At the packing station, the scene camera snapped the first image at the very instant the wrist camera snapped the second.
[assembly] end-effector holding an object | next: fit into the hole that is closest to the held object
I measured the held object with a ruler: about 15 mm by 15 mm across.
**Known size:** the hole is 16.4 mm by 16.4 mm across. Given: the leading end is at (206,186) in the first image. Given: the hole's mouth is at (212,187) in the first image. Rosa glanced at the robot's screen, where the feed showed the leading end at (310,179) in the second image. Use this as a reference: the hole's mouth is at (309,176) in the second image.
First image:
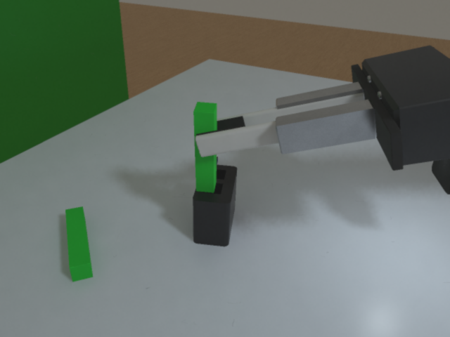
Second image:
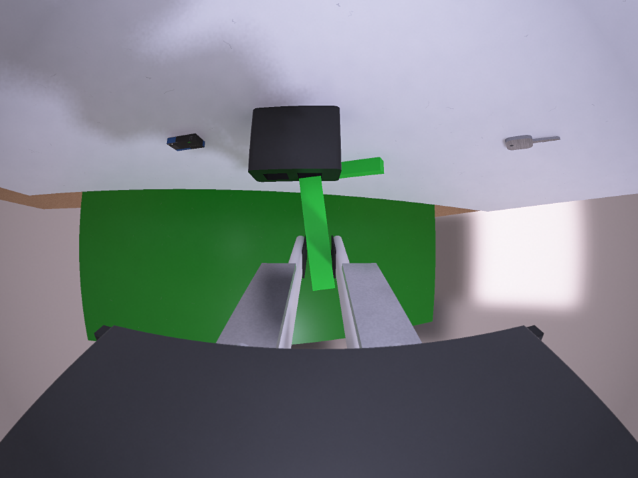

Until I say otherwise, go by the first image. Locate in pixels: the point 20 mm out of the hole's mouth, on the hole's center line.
(212,167)
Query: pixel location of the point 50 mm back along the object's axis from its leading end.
(205,137)
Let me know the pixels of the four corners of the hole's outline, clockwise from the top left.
(204,181), (223,183), (220,194), (201,192)
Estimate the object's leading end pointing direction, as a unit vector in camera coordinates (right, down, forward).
[-0.02, 0.79, 0.62]
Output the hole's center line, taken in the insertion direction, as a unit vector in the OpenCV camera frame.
[-0.03, 0.86, 0.51]
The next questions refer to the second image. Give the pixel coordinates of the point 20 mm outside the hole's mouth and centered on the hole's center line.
(309,204)
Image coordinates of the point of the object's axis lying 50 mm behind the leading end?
(318,249)
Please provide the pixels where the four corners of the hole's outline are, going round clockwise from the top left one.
(296,173), (321,172), (321,179), (298,179)
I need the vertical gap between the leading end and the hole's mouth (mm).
1 mm
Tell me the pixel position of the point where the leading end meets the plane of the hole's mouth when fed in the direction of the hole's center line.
(310,178)
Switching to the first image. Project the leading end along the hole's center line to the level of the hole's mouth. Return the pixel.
(206,187)
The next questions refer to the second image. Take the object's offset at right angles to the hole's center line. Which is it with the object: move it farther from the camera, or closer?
Move it closer to the camera, 5 mm.
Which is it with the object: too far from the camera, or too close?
Too far from the camera, 5 mm.
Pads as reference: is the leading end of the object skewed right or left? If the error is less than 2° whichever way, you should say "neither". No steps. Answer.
left
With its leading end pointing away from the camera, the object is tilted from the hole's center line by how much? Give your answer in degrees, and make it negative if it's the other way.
0
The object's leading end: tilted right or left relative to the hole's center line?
left
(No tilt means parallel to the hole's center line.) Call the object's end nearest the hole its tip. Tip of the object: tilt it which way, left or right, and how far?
7° to the right
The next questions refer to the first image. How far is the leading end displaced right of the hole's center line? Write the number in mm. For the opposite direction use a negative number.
-5
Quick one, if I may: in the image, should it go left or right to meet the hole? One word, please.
right
